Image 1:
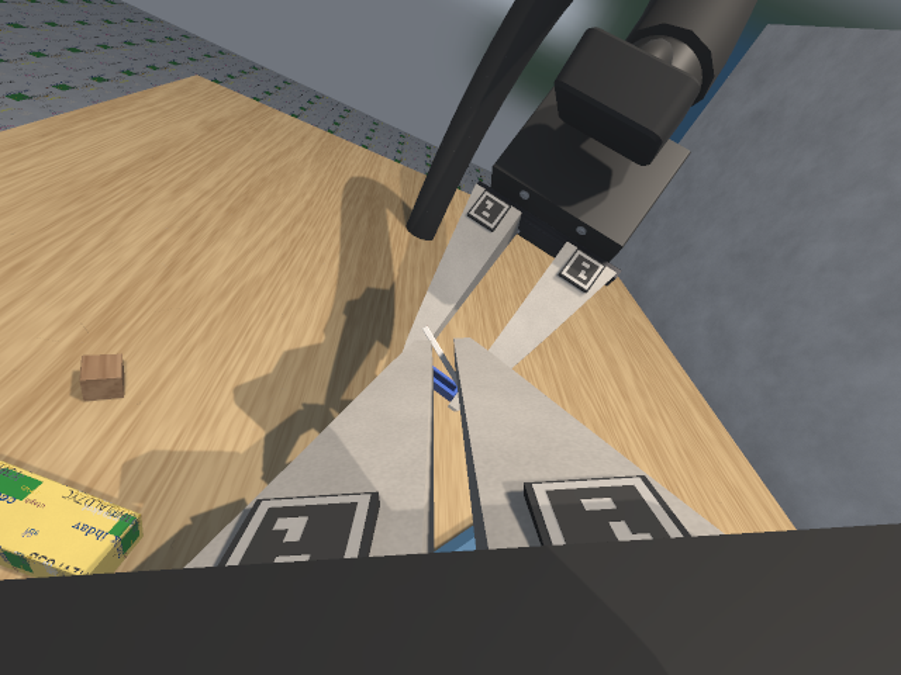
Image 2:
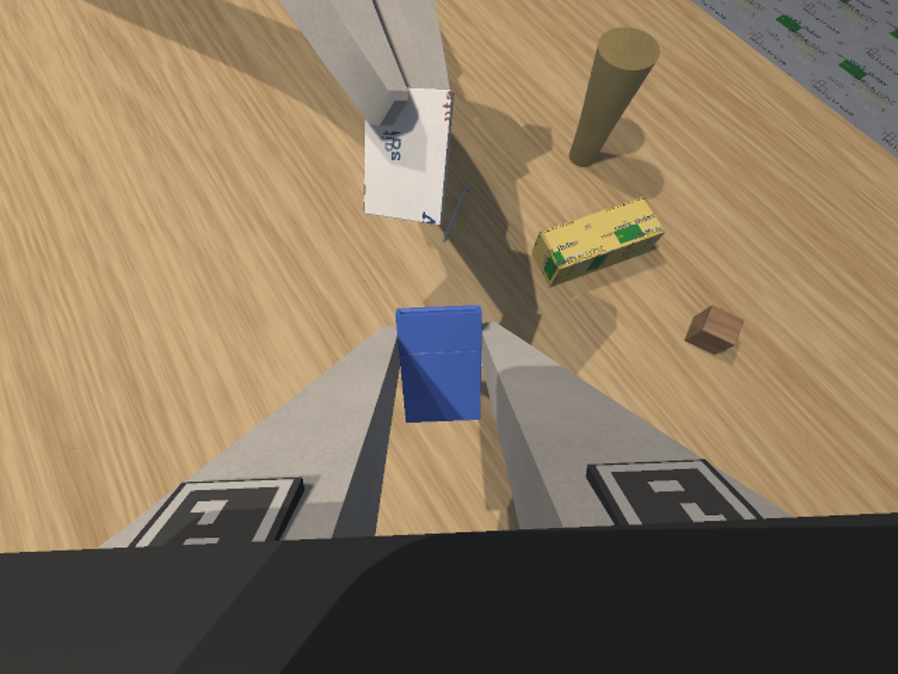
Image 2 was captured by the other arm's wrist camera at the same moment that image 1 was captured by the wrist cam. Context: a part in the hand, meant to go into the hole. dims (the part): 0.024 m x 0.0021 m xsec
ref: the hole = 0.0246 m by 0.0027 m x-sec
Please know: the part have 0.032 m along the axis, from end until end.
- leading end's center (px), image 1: (452, 372)
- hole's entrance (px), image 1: (434, 374)
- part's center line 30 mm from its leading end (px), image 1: (441, 355)
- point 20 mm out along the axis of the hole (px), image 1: (433, 367)
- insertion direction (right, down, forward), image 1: [0.01, 0.25, 0.97]
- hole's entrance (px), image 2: (438, 310)
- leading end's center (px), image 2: (402, 218)
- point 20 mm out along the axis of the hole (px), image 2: (436, 250)
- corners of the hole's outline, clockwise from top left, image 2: (401, 310), (475, 307), (476, 310), (400, 313)
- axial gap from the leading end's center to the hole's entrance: 0.0301 m
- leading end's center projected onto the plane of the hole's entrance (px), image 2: (409, 314)
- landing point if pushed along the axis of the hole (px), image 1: (452, 382)
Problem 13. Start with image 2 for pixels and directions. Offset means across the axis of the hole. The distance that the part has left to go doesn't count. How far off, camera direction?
1.5 mm too close to the camera.
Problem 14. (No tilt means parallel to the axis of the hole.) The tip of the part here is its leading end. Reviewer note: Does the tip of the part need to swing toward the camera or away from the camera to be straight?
The tip needs to swing 3.1° away from the camera.
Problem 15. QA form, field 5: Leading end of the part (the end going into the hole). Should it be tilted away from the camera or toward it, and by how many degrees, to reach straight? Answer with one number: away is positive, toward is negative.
3.1°
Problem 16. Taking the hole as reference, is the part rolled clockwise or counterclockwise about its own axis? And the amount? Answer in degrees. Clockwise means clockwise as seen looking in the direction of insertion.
clockwise, 22.5°
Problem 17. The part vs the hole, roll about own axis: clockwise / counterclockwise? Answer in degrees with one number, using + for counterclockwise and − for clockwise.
-22.5
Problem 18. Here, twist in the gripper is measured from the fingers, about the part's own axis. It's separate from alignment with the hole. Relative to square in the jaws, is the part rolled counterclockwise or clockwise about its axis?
counterclockwise
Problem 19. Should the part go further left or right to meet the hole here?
right
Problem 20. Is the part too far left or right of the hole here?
left
